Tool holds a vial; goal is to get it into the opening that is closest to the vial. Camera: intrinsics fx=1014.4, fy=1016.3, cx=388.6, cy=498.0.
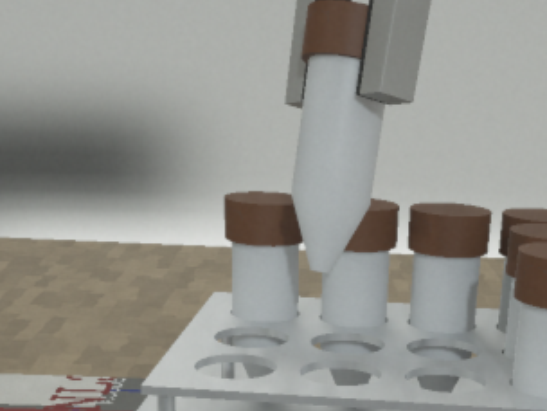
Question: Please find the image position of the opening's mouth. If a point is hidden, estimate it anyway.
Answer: (340, 372)

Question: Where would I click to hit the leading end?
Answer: (320, 271)

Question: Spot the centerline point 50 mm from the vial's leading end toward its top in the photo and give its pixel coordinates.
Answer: (346, 90)

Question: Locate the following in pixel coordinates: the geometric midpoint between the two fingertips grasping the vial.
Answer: (345, 103)

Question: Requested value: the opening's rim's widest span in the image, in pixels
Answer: 82 px

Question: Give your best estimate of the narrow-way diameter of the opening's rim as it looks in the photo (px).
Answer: 25 px

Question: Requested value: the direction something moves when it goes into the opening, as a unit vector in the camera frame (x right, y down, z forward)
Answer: [-0.05, 0.91, 0.42]

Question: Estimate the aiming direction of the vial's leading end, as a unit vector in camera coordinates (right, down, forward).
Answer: [-0.16, 0.97, 0.18]

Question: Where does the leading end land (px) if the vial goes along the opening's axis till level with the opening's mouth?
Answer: (317, 363)

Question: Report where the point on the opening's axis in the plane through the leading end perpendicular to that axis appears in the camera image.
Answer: (344, 279)

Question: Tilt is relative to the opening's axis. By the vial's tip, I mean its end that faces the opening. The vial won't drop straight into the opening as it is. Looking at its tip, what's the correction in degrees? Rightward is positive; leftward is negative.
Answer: +7°

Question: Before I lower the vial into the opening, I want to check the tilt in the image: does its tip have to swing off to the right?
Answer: Yes

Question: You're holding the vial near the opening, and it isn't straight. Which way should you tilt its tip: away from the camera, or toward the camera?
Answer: away

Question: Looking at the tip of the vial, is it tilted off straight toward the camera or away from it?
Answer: Toward

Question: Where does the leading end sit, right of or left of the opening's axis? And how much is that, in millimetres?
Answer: left, 7 mm

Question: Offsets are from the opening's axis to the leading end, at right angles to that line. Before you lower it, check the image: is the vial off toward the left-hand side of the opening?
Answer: Yes

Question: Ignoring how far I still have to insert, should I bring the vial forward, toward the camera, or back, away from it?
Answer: I should bring it forward.

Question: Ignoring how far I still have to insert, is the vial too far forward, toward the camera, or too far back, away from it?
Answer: It's too far back.

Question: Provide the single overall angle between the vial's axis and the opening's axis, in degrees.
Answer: 15°
